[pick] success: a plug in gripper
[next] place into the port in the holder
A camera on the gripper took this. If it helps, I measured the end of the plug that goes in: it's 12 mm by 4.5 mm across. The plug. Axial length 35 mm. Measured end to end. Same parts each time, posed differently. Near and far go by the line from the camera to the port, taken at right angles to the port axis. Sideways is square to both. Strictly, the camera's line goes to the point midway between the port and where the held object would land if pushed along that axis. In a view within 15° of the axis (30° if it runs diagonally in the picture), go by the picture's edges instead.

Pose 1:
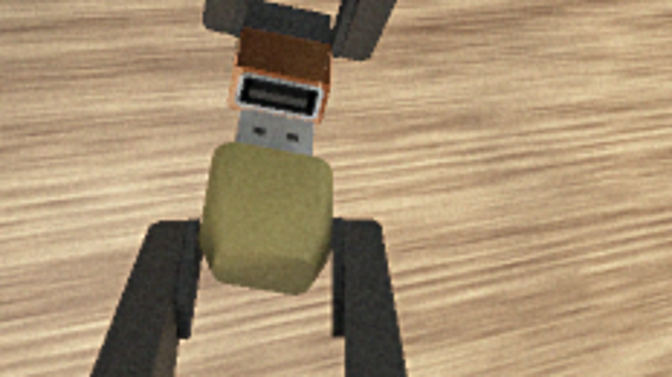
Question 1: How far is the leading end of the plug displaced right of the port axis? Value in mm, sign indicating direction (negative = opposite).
-0.2
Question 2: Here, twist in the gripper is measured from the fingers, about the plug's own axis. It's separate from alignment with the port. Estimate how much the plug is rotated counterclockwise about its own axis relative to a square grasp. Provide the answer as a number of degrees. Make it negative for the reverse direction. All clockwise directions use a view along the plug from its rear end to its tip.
-13
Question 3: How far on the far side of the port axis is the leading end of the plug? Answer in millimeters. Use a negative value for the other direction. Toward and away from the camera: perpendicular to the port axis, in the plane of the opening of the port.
2.1
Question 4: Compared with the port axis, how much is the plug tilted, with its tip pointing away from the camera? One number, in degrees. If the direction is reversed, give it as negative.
0
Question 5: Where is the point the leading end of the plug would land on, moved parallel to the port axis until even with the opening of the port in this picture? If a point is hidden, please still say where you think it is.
(276,107)

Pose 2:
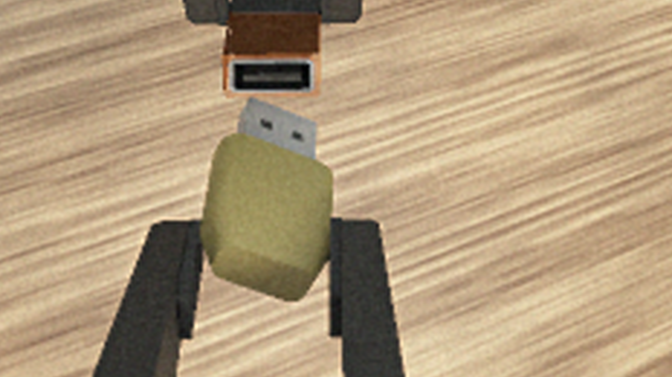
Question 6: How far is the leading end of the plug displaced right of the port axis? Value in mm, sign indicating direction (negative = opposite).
1.7
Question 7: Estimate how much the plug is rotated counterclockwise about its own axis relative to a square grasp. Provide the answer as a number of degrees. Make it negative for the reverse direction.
-25
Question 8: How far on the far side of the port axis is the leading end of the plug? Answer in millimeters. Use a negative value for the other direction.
4.1
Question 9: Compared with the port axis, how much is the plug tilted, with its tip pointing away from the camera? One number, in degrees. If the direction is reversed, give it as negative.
-1
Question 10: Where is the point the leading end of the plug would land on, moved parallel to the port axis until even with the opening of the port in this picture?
(280,97)

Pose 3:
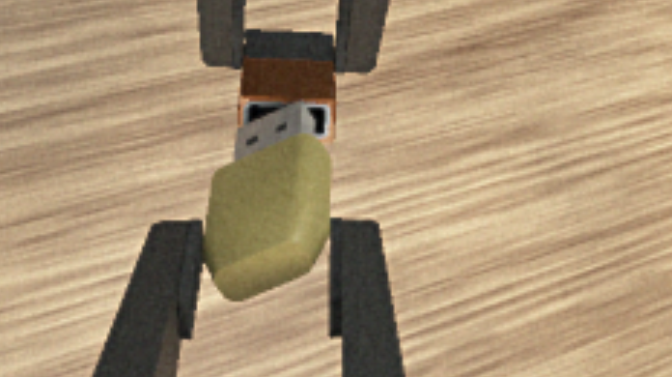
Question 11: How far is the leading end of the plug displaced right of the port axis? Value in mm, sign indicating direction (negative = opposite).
-1.8
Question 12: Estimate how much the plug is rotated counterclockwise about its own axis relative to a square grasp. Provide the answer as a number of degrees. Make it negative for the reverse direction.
27
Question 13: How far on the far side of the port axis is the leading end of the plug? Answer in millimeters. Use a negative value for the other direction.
-0.4
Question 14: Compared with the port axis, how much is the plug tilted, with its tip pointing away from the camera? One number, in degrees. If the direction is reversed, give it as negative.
-3
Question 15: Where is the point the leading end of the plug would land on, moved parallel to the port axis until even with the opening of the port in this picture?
(275,117)

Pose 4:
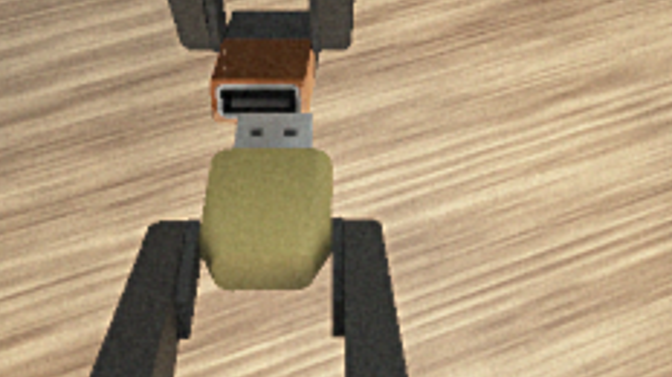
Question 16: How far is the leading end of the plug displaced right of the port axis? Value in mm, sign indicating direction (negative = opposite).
3.5
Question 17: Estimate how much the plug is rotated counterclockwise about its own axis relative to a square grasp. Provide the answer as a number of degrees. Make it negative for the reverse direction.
0
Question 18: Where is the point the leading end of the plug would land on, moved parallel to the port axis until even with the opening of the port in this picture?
(280,102)

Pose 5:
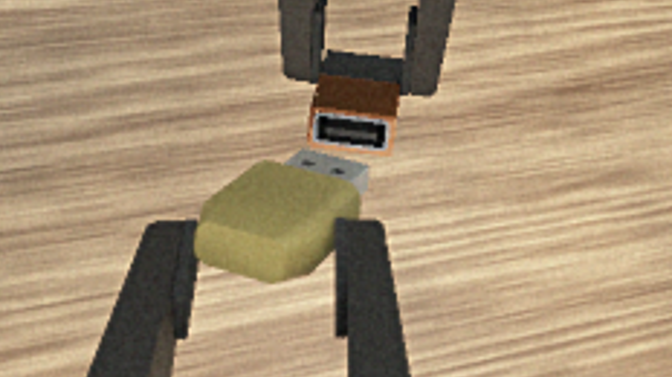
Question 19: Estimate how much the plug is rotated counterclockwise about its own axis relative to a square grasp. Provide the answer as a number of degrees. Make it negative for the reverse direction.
-7
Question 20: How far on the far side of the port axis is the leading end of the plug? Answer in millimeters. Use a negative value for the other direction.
-7.3
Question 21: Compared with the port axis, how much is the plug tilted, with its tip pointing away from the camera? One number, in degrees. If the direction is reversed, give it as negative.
8
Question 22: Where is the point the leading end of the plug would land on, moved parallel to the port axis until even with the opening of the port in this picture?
(351,95)

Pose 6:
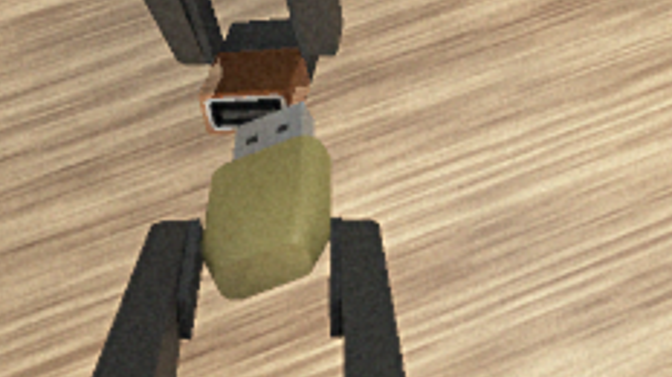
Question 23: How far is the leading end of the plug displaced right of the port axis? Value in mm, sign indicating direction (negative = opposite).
5.1
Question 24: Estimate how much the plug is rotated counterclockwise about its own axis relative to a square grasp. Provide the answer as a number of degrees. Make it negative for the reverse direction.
24
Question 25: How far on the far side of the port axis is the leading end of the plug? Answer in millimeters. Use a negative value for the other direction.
-6.1
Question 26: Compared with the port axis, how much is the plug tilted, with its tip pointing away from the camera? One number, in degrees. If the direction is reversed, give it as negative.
4
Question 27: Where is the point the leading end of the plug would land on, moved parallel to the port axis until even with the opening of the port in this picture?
(285,95)

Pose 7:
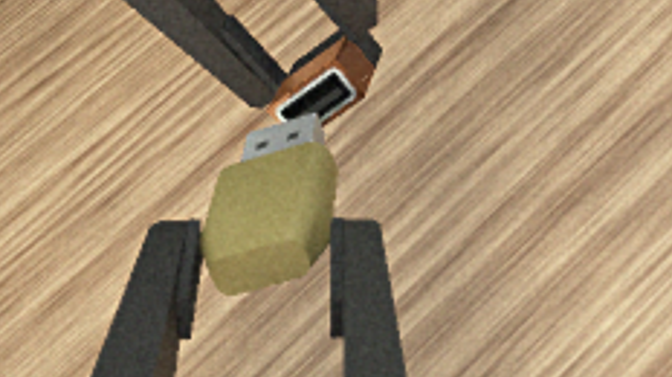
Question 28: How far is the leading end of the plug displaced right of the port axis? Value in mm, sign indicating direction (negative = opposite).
-2.0
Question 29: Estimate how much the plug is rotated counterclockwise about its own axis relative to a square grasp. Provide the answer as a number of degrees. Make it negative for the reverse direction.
20
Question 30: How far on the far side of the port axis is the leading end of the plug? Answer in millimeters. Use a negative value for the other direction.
1.6
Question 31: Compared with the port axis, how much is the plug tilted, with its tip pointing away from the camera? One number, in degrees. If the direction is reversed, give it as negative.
-5
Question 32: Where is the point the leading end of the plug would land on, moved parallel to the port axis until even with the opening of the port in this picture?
(301,105)

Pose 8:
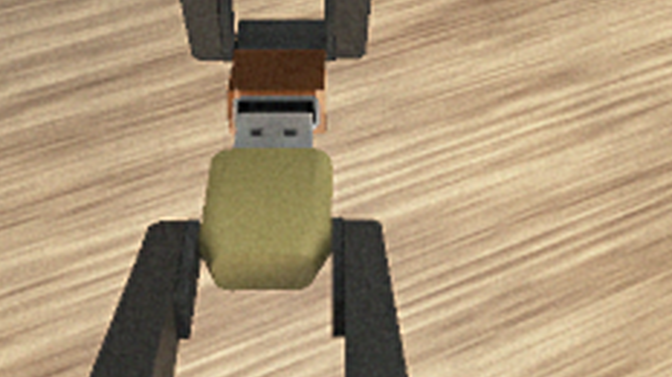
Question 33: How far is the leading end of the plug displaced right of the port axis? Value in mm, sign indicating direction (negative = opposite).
0.0
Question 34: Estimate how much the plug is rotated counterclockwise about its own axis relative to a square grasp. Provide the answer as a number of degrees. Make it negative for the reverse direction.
0
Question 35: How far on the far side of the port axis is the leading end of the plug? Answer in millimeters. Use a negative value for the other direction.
0.0
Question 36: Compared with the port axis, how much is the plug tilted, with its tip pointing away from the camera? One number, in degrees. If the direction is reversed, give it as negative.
0
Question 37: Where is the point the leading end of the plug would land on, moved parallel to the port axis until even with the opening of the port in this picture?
(276,112)
